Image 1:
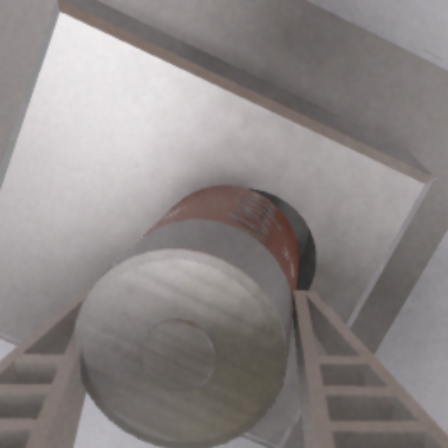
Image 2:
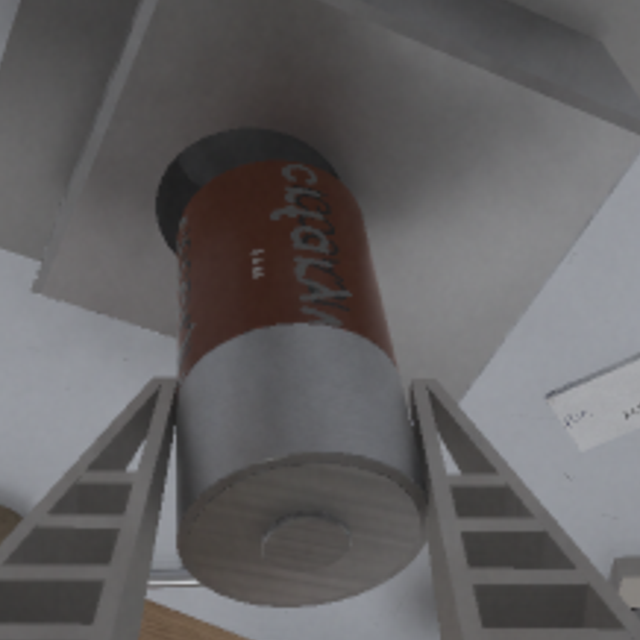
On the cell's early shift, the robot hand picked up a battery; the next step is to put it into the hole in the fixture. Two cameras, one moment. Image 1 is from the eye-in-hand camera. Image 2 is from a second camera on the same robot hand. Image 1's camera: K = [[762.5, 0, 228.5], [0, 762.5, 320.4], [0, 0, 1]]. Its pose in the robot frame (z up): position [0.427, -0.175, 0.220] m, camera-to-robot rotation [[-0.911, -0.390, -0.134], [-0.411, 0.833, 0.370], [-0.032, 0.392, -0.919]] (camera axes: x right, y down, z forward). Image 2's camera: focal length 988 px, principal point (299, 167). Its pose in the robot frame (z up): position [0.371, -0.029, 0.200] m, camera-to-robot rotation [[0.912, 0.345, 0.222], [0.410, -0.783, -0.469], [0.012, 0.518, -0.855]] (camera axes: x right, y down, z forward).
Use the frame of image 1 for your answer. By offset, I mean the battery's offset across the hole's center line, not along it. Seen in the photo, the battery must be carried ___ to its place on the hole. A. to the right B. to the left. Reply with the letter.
A

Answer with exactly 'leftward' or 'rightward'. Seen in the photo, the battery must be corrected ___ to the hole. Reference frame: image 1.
rightward

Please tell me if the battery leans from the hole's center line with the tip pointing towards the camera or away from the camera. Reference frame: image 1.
away

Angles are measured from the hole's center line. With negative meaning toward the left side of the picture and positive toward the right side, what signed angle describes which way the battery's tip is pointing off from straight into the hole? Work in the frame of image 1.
+5°

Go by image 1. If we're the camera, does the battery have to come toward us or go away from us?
away from us

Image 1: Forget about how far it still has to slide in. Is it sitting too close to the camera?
Yes
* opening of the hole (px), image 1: (242, 261)
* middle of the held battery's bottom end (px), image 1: (226, 257)
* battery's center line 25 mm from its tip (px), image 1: (211, 288)
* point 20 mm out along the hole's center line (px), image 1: (240, 291)
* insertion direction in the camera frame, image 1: [0.03, -0.39, 0.92]
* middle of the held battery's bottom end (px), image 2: (271, 234)
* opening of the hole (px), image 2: (251, 211)
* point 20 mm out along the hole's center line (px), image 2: (247, 279)
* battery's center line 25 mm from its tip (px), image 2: (282, 335)
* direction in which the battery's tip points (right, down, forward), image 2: [-0.09, -0.58, 0.81]
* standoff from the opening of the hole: 4.2 mm
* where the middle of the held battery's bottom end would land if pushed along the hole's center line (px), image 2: (271, 221)
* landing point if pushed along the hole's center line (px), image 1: (226, 252)
